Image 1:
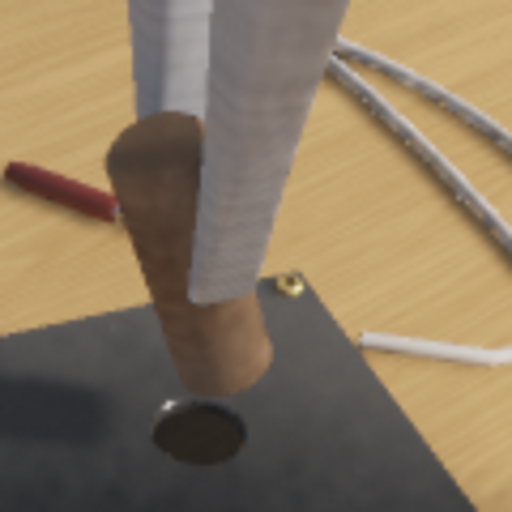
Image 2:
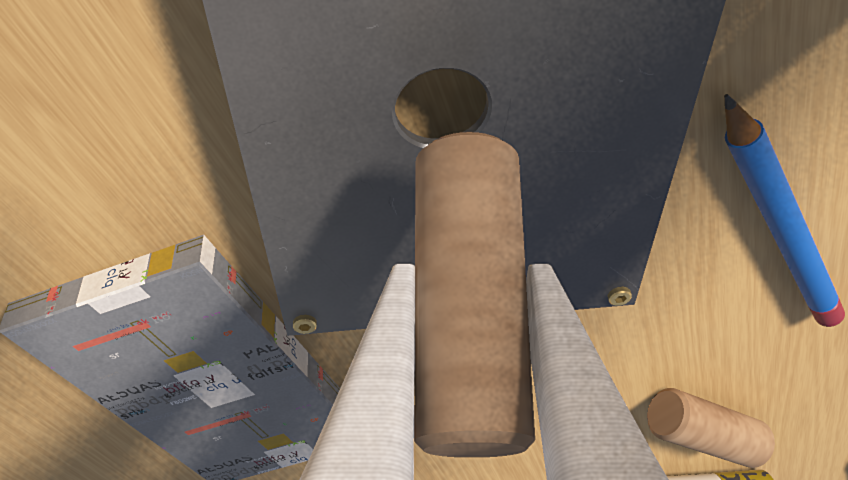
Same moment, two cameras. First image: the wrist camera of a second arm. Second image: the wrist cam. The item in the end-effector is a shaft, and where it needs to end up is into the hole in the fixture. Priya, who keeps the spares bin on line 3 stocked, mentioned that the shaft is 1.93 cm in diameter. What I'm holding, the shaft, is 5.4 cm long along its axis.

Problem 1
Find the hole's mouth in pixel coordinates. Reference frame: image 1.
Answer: [198, 430]
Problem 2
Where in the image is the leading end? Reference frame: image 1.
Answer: [226, 367]
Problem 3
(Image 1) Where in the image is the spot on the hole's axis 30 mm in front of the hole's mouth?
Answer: [213, 316]
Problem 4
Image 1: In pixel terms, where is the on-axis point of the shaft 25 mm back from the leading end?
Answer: [195, 271]
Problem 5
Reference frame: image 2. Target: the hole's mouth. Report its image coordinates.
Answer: [442, 110]
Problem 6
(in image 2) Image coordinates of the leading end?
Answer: [466, 155]
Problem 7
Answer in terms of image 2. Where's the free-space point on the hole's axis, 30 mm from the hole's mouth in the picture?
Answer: [461, 211]
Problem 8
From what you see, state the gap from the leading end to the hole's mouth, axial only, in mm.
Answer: 18 mm
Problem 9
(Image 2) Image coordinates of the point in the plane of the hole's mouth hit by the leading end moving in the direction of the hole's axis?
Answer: [454, 97]
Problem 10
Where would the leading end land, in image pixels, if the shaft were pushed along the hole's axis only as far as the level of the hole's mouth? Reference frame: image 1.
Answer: [216, 435]
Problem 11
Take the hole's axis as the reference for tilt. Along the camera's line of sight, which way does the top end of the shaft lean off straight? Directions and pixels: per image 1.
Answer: Toward the camera
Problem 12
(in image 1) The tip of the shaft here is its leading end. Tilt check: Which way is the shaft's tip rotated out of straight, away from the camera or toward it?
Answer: The tip is rotated 5° away from the camera.
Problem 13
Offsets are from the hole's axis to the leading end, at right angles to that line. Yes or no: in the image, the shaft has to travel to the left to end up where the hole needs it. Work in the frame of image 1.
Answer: Yes
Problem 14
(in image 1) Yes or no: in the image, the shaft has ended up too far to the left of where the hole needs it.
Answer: No
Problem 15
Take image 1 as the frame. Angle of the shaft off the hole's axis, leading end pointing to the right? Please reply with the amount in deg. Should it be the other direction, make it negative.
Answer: 20
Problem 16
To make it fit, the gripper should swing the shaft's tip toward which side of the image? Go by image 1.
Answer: Left
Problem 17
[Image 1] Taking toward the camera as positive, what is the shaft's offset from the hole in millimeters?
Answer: 1 mm
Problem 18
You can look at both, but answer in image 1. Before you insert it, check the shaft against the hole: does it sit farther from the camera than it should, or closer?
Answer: Closer
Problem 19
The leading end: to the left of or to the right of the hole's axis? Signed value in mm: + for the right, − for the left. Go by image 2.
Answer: 3
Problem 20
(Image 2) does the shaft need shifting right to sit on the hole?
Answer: no
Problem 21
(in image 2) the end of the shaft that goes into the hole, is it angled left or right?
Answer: right
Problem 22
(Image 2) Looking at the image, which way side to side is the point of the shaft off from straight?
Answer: Right
